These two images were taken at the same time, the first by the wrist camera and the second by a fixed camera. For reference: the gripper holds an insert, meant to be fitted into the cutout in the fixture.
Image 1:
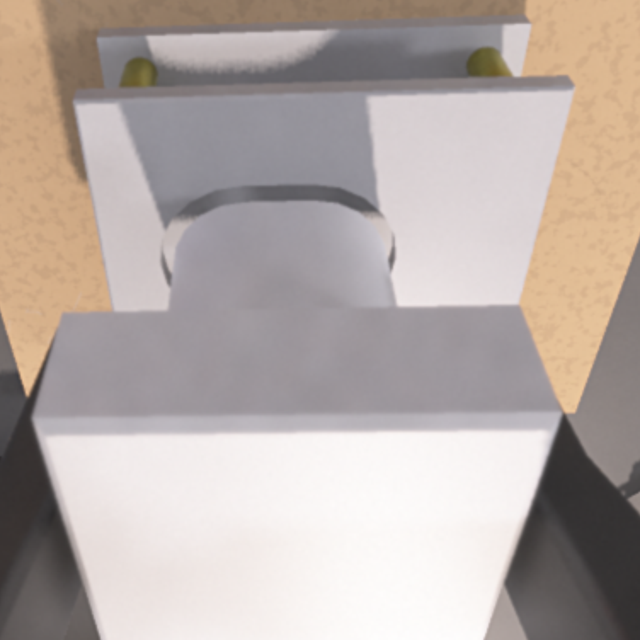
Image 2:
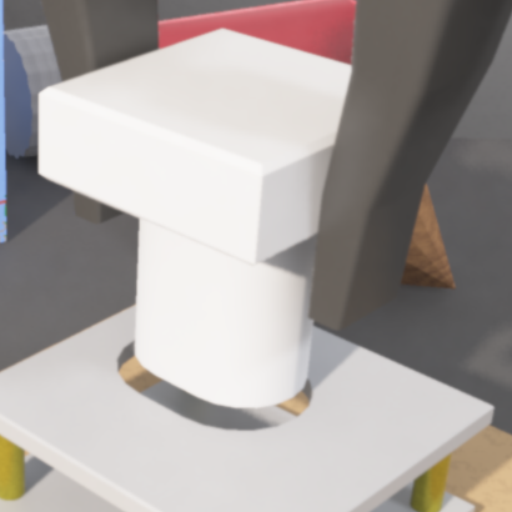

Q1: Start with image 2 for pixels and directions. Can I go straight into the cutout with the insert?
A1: Yes. It's lined up and straight, so guide it straight in.
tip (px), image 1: (279, 265)
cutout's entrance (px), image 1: (277, 260)
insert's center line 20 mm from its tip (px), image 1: (283, 370)
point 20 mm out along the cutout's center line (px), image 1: (281, 362)
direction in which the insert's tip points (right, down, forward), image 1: [0.02, -0.65, 0.76]
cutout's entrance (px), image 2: (212, 376)
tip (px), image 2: (219, 361)
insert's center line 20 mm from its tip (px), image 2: (227, 248)
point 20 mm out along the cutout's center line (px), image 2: (220, 264)
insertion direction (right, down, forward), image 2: [0.01, 0.87, 0.49]
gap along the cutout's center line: 2 mm
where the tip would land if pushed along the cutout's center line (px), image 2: (218, 374)
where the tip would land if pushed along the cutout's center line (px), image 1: (278, 254)
